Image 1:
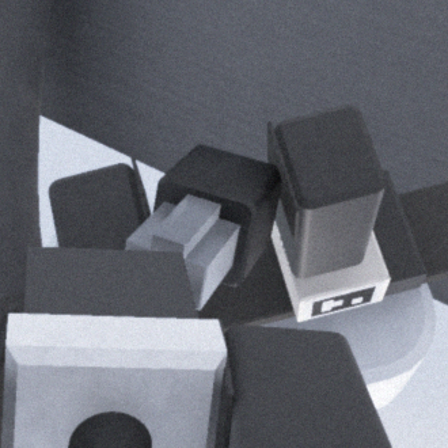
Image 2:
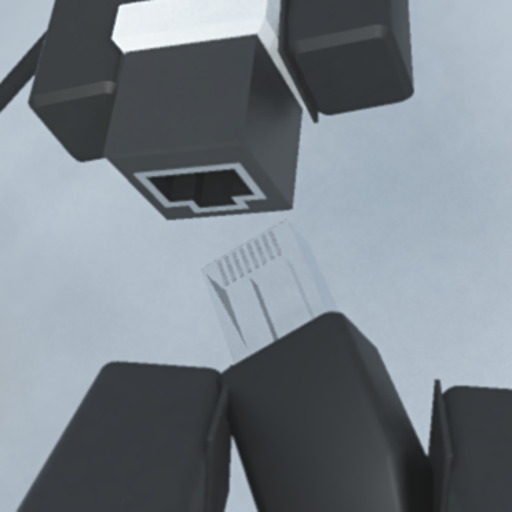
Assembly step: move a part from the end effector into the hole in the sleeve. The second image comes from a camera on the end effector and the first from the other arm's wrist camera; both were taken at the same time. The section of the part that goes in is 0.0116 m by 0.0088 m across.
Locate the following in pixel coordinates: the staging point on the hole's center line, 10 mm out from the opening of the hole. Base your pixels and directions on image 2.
[189, 258]
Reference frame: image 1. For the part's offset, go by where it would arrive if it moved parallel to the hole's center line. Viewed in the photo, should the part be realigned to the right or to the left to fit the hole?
Left
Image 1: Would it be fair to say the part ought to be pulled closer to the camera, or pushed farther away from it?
pulled
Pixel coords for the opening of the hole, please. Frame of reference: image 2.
[200, 185]
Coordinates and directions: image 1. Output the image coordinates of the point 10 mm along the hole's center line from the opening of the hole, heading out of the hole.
[97, 271]
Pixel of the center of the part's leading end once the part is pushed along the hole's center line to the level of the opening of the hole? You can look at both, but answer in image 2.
[264, 178]
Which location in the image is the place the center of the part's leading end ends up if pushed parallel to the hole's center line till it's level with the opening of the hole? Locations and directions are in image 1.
[171, 318]
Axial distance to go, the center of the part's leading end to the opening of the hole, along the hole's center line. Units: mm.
10.2 mm
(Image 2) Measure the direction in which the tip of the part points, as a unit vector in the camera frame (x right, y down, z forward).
[-0.37, -0.69, 0.62]
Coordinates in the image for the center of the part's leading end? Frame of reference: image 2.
[255, 254]
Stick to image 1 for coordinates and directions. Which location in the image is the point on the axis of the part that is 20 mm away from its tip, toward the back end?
[209, 220]
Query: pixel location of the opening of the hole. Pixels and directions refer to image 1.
[100, 312]
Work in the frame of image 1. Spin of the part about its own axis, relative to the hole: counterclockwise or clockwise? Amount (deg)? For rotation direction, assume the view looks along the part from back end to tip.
4° counterclockwise
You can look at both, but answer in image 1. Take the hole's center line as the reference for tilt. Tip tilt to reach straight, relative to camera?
8° away from the camera.
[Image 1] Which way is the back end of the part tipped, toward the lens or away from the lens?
Away from the lens
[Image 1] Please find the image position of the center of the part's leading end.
[162, 275]
